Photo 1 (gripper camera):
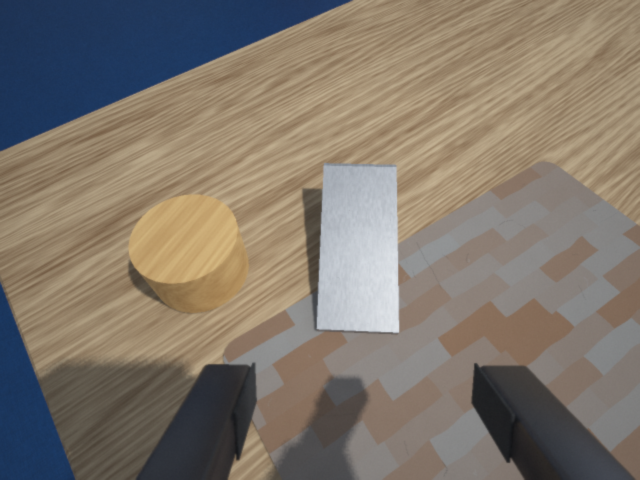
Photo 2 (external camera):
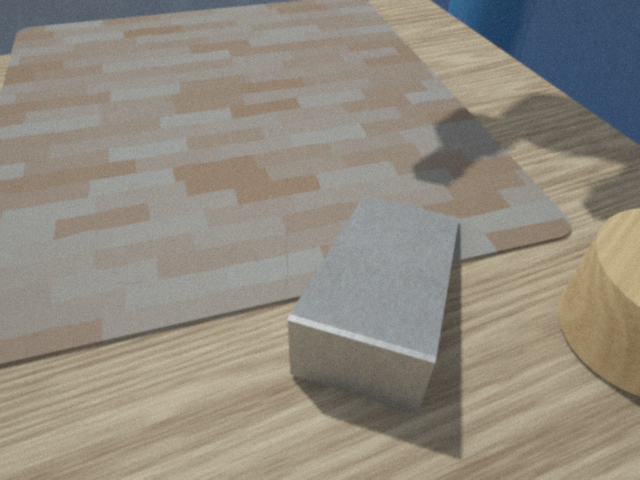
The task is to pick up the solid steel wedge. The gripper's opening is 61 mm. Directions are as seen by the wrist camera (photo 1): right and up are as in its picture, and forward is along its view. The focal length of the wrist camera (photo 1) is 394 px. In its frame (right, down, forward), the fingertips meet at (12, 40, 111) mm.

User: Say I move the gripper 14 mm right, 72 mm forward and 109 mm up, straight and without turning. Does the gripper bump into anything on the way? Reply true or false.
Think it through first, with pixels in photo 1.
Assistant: Path of the gripper's tip: (363, 382) to (377, 92)
Height above the table: 84 mm to 84 mm
Nothing is in the way.
Answer: false

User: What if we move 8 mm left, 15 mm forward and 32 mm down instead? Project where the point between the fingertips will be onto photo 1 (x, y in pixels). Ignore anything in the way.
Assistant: (333, 466)

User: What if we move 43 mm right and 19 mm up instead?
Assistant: (515, 316)

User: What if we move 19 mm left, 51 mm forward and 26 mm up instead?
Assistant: (303, 273)
